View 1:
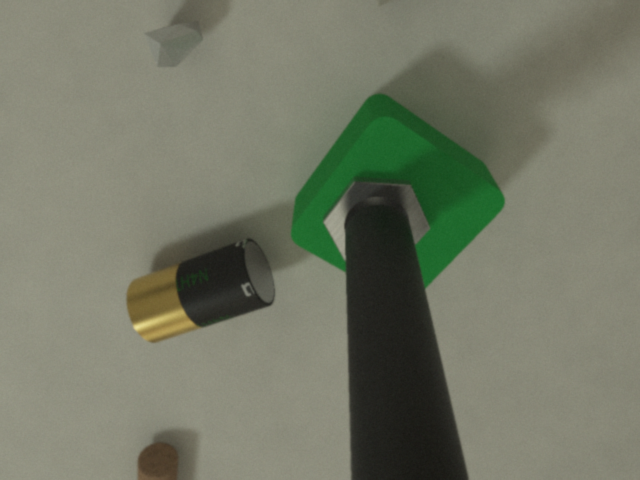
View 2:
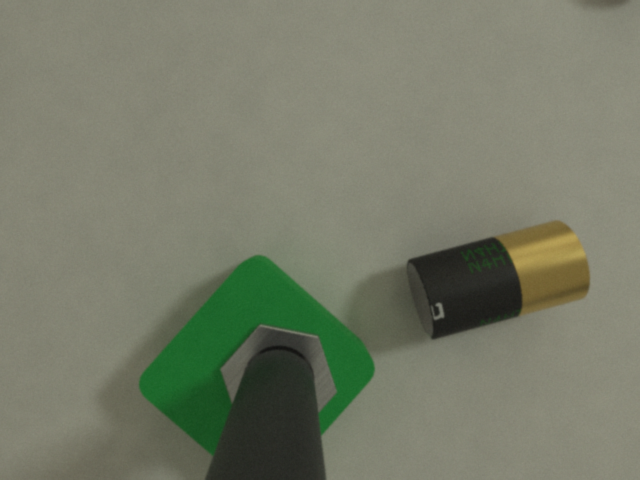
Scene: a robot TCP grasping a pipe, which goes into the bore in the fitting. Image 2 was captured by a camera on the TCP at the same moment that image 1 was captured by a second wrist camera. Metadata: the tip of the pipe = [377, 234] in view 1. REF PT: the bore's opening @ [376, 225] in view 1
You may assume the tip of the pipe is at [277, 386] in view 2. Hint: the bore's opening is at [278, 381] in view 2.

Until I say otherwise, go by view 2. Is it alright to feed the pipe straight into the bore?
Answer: Yes. It's lined up and straight, so push it straight in.
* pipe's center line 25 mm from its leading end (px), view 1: [382, 271]
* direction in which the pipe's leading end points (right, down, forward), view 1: [0.03, -0.53, 0.85]
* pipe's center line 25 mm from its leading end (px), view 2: [275, 410]
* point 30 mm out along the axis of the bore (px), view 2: [274, 409]
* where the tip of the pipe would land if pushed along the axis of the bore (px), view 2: [278, 381]
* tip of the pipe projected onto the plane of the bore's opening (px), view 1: [376, 225]
